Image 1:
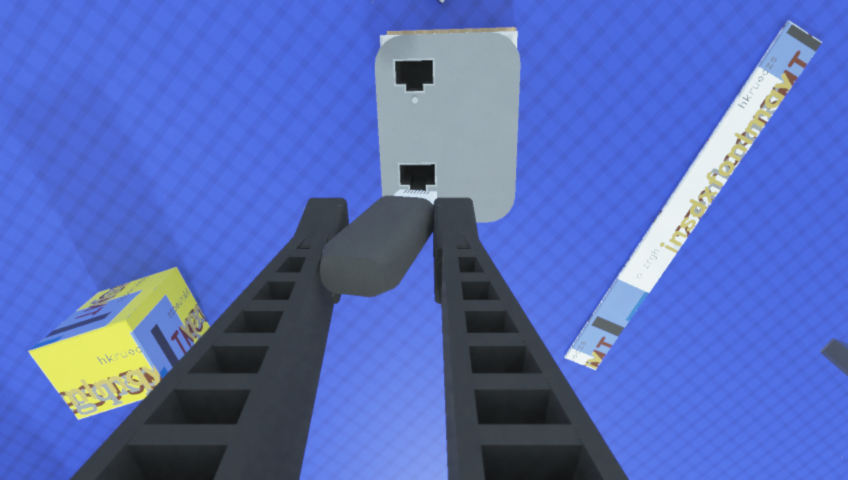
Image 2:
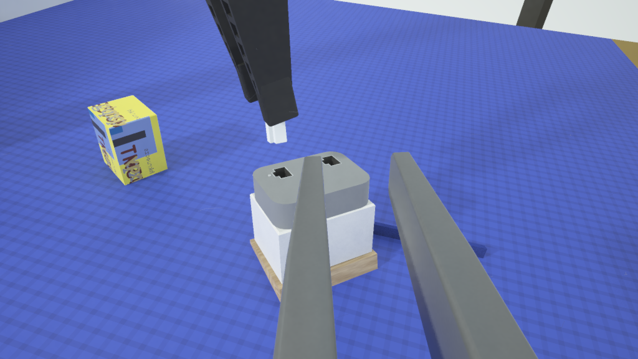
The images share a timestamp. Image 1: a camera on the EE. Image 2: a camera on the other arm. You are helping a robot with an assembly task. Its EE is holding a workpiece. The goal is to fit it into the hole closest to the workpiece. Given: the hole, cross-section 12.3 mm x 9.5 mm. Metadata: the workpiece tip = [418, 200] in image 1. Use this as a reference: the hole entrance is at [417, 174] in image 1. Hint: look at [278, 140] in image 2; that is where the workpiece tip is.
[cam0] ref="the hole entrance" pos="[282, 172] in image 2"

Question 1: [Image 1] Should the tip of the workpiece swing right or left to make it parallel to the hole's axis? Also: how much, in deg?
Left, 9.3°
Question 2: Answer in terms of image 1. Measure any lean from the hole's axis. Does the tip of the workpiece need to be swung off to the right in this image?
No.
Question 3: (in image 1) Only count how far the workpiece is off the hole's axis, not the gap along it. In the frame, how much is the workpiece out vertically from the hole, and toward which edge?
2.6 mm, toward the bottom edge
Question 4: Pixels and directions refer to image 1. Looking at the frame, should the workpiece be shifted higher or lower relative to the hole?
Higher
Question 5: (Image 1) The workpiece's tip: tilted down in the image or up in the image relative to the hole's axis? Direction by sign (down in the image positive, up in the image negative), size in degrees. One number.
0.4
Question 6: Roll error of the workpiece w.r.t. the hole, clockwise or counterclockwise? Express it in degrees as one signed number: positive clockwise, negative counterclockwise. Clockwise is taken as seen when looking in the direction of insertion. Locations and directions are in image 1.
1.5
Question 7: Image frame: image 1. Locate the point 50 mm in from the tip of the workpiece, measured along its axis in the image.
[362, 264]
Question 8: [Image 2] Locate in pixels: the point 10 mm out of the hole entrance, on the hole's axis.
[282, 157]
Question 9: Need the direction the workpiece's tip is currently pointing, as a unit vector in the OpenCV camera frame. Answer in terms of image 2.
[0.07, 0.93, 0.37]
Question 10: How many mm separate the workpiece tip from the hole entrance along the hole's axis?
22.6 mm
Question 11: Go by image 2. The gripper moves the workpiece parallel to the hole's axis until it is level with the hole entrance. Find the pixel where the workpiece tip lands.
[280, 175]
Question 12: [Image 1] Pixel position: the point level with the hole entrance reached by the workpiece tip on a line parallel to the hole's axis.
[423, 182]
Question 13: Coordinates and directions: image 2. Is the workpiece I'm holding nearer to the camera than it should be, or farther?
It's nearer than it should be.
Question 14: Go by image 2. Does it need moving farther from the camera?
Yes.
